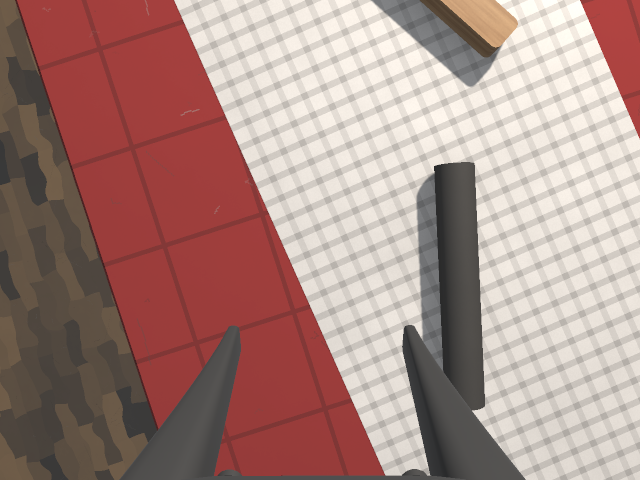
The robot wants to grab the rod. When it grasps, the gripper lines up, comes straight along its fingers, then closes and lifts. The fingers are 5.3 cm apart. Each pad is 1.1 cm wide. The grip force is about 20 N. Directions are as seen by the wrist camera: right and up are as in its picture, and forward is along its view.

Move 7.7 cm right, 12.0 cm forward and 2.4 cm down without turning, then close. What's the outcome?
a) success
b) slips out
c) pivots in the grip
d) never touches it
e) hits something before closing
a

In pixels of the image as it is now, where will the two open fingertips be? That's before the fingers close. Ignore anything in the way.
(410, 338) and (504, 338)

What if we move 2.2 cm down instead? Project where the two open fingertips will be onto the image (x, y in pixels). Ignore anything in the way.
(240, 406) and (402, 405)

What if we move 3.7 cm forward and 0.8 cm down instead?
(254, 339) and (387, 338)

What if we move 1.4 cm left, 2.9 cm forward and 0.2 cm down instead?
(215, 329) and (353, 329)

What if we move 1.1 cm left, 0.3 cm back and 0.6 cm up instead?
(202, 320) and (369, 320)

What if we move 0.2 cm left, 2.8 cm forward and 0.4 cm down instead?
(247, 335) and (386, 334)

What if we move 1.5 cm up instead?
(240, 291) and (402, 291)

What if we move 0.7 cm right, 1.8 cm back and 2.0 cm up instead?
(253, 280) and (437, 279)
